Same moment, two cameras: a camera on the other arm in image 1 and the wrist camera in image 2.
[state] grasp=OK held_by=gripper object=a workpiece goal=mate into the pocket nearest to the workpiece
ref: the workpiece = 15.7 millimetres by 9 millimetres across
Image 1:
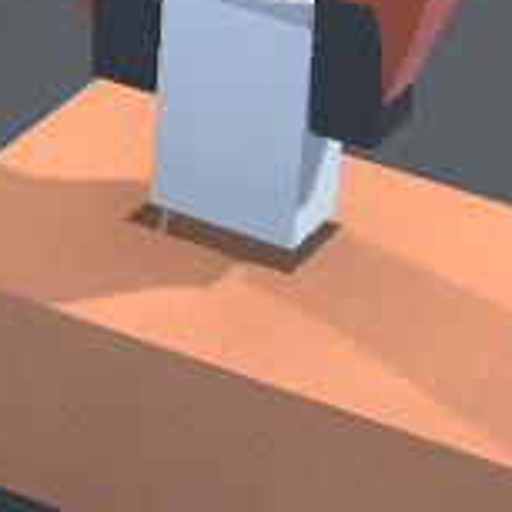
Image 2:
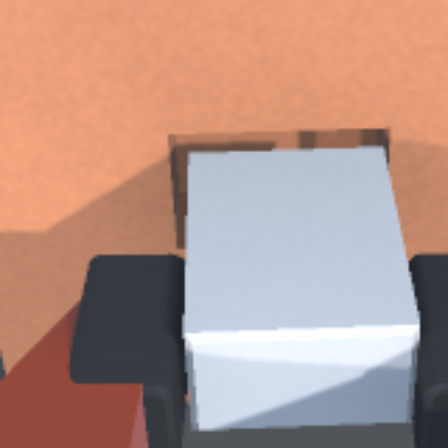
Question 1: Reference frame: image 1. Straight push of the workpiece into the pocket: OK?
Yes. It's lined up and straight, so push it straight in.
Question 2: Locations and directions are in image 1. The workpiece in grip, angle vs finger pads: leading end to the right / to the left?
Left
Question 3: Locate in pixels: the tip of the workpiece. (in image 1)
(241, 211)
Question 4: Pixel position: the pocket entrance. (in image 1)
(233, 222)
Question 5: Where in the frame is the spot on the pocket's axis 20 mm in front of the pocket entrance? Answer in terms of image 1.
(248, 40)
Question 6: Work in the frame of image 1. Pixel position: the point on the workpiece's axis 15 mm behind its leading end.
(252, 75)
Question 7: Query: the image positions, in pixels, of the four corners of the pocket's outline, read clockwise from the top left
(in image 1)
(124, 220), (180, 173), (342, 225), (289, 274)
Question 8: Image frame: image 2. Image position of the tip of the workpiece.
(286, 193)
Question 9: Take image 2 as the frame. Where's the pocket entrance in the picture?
(280, 190)
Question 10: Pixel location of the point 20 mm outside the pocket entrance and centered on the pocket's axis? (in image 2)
(290, 342)
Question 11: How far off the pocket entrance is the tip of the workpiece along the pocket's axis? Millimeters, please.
1.2 mm
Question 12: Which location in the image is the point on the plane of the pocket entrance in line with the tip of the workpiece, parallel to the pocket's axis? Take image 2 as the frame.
(285, 185)
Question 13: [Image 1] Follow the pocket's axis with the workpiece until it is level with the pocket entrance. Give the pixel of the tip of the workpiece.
(240, 222)
